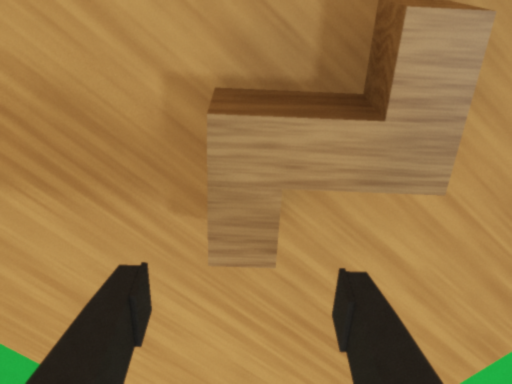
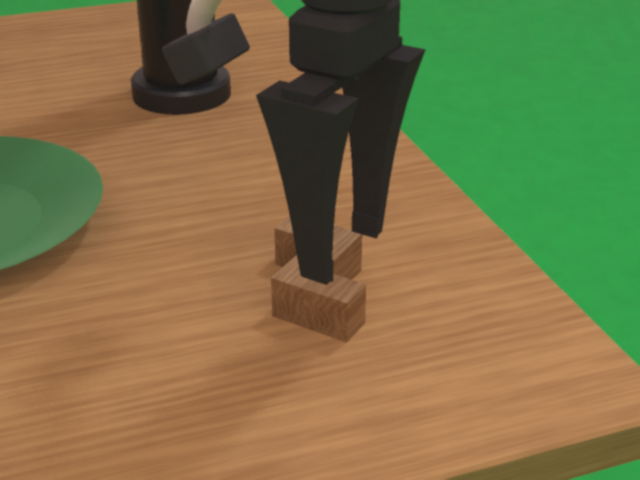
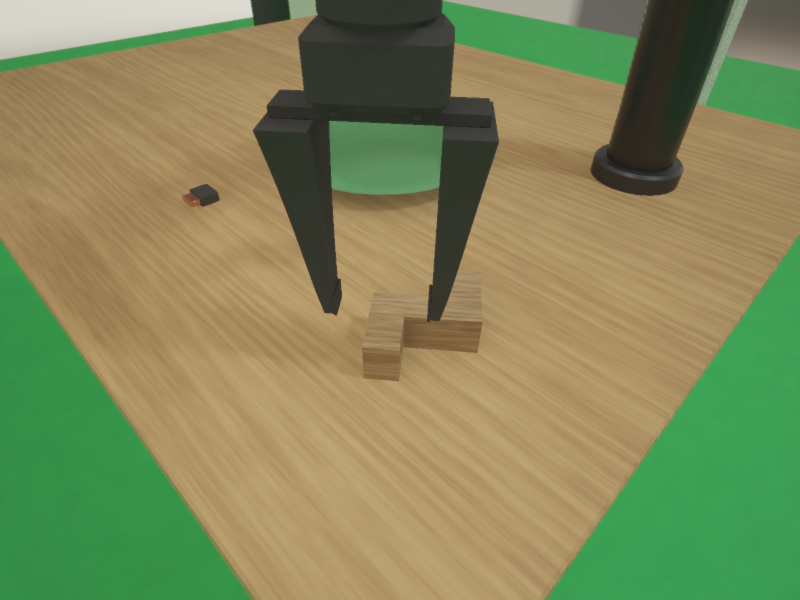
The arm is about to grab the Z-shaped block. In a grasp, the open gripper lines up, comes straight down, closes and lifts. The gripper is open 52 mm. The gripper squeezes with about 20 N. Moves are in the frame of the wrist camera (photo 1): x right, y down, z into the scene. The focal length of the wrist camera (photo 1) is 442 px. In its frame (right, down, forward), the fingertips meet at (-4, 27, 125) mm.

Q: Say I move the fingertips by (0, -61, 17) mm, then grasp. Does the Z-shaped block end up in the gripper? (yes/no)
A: no

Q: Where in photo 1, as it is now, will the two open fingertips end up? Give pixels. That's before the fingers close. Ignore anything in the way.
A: (164, 82) and (326, 88)

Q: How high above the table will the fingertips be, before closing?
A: 8 mm
